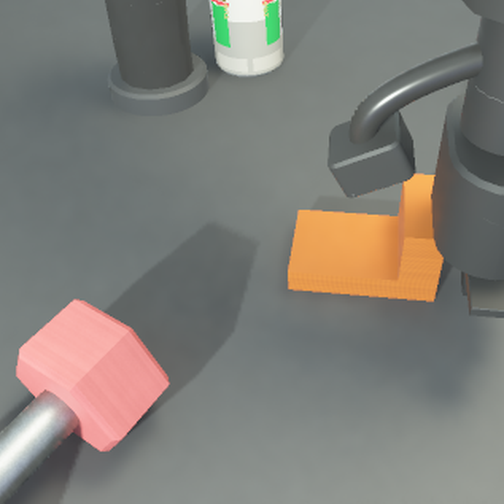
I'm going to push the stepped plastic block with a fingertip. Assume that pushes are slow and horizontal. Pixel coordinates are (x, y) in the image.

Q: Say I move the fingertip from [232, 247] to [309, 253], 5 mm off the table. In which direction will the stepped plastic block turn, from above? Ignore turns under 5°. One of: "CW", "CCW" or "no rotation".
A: no rotation
